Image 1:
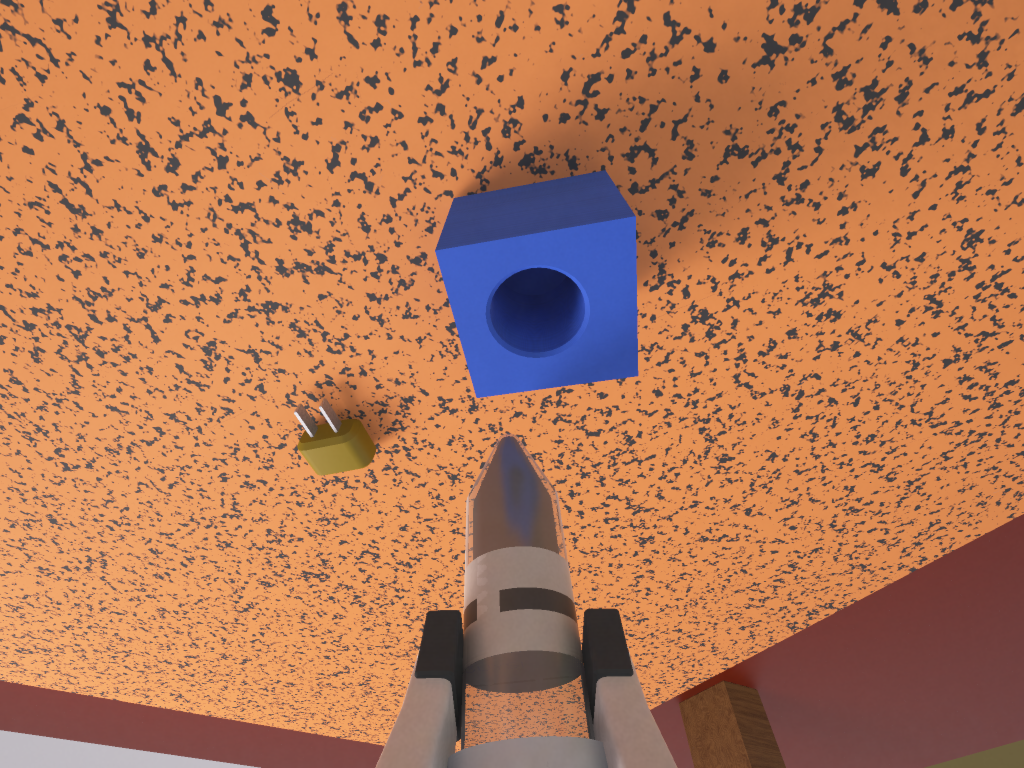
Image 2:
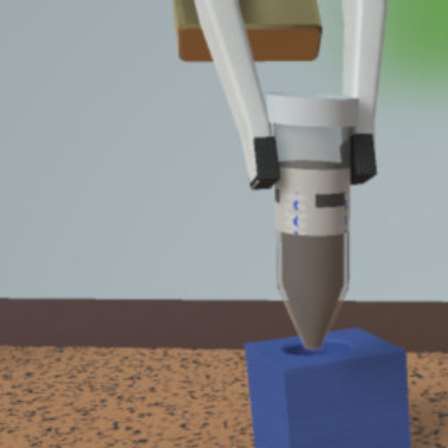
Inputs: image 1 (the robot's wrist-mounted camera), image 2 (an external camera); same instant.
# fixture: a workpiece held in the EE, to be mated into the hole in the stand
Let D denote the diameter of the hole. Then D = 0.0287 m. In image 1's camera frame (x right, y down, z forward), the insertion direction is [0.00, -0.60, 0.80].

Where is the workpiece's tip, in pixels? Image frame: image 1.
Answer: [508, 440]
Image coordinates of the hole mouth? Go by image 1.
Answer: [537, 314]
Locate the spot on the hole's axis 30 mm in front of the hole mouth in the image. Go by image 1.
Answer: [542, 372]
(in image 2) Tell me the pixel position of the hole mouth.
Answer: [317, 346]
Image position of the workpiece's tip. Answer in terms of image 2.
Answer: [313, 347]
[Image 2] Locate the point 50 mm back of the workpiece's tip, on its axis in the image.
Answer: [312, 219]
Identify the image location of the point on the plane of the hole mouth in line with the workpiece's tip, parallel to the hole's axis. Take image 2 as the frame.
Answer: [315, 372]
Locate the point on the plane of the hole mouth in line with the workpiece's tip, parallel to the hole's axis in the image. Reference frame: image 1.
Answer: [508, 419]
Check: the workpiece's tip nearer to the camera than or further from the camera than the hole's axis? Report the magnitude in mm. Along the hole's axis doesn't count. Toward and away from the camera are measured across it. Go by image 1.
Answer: further, 41.7 mm
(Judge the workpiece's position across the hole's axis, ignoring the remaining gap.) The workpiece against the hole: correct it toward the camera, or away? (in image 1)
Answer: toward the camera
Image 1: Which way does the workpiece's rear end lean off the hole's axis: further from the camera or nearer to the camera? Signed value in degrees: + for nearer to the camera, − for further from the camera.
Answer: -5
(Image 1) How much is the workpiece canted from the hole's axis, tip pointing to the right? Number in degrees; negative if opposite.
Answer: -3
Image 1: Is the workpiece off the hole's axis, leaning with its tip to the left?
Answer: yes
